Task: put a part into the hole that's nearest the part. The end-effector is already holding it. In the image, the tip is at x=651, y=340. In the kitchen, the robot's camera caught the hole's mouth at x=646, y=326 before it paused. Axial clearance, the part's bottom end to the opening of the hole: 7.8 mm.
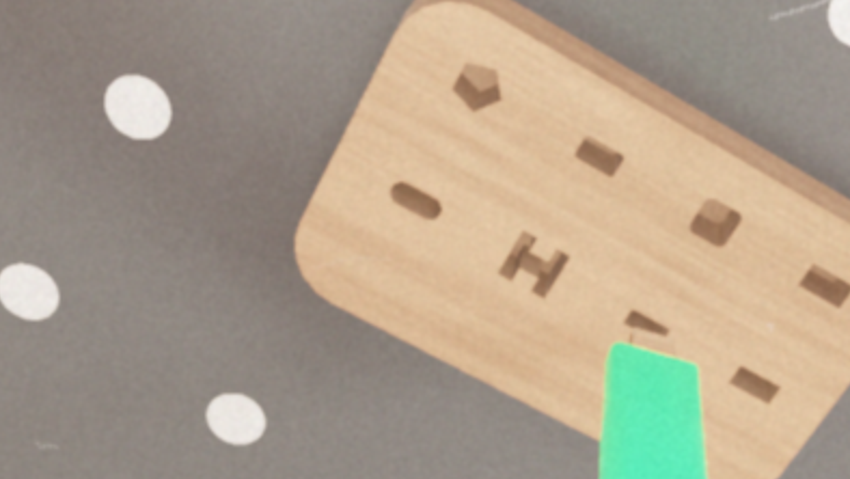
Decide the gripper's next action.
Swing the part's rear end 2° away from the camera, pivoting on its tip. Turn it 13° clockwise, as seen from its rear end. Shift the part 1 mm left and 2 mm away from the camera. Then guide it straight in.
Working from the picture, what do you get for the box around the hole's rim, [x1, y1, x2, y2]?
[622, 308, 671, 344]
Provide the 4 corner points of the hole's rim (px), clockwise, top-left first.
x=632, y=308, x=671, y=329, x=661, y=344, x=622, y=323
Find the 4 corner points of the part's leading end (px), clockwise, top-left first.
x=632, y=326, x=675, y=339, x=670, y=354, x=627, y=342
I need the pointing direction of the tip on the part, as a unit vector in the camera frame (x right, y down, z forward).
[0.01, -0.52, 0.85]
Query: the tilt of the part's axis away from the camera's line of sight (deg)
25°
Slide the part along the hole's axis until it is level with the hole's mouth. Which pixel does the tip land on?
x=651, y=317
